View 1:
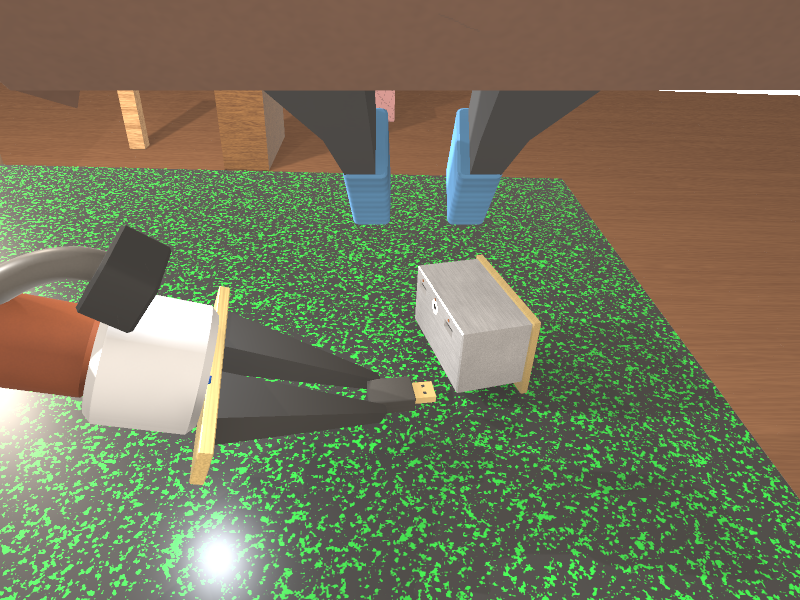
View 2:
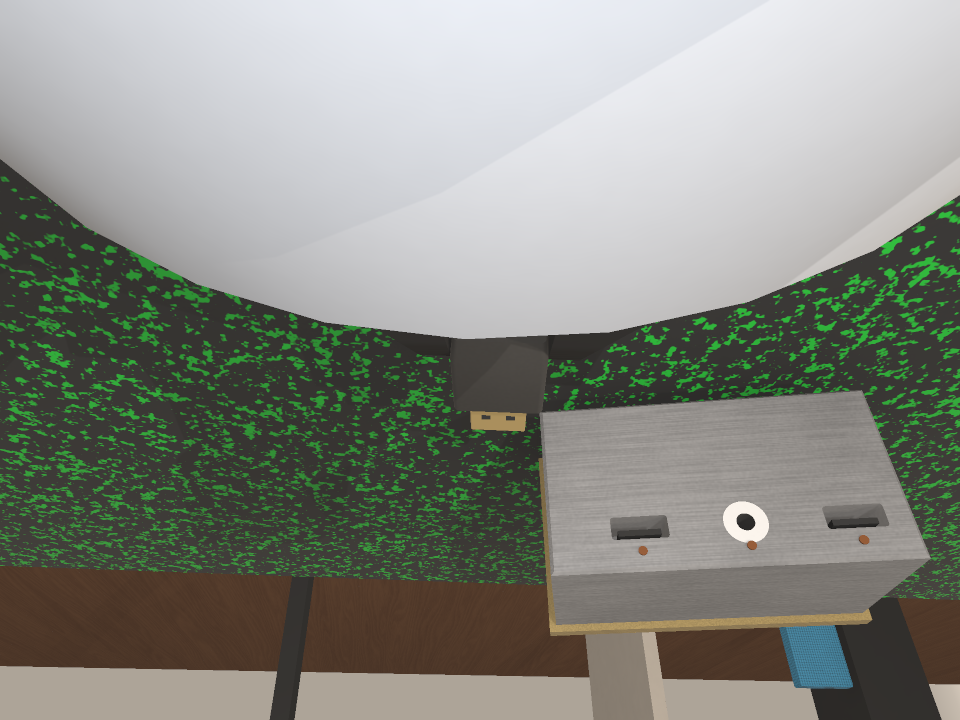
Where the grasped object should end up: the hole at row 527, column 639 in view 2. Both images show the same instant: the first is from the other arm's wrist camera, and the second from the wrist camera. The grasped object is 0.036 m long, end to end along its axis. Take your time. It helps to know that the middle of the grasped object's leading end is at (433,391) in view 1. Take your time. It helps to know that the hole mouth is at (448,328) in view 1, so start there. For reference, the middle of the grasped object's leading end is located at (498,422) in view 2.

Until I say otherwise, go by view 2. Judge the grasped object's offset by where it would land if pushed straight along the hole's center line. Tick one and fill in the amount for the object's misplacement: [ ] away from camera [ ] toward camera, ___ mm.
Away from camera, 17.4 mm
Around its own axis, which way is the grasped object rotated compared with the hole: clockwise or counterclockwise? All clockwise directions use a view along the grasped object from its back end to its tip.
Clockwise
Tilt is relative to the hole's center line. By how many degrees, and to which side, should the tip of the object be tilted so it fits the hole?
6° to the right
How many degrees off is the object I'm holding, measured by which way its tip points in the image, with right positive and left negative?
-6°
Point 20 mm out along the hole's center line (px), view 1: (415,333)
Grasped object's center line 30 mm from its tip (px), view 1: (379,396)
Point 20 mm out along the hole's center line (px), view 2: (646,489)
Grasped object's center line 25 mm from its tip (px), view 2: (499,357)
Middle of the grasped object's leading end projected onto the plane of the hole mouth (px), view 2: (505,459)
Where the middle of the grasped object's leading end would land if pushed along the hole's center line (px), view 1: (464,386)
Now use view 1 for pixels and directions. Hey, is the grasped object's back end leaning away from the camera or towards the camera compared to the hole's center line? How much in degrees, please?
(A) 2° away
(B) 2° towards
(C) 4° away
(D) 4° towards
C
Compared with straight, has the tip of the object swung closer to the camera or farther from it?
closer
